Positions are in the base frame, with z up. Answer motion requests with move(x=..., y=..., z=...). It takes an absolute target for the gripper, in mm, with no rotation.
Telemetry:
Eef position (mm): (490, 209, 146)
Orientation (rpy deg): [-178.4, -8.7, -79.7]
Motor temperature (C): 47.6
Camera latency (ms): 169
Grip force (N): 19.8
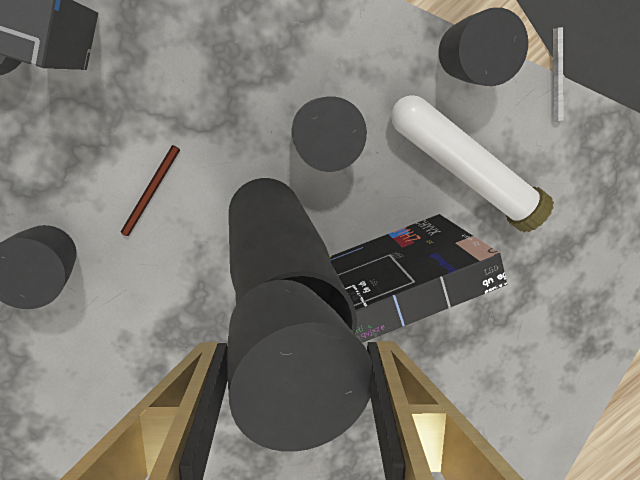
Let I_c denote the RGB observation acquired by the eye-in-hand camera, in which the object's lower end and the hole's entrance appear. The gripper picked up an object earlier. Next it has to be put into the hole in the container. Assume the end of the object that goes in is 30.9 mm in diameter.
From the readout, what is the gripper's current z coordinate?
146 mm
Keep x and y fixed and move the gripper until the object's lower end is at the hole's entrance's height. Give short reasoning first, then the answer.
Now at (490, 209, 146)
Move by (0, 0, -1)
x: 490 + 0 = 490
y: 209 + 0 = 209
z: 146 - 1 = 145
=> move(x=490, y=209, z=145)
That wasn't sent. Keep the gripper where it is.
move(x=490, y=209, z=146)
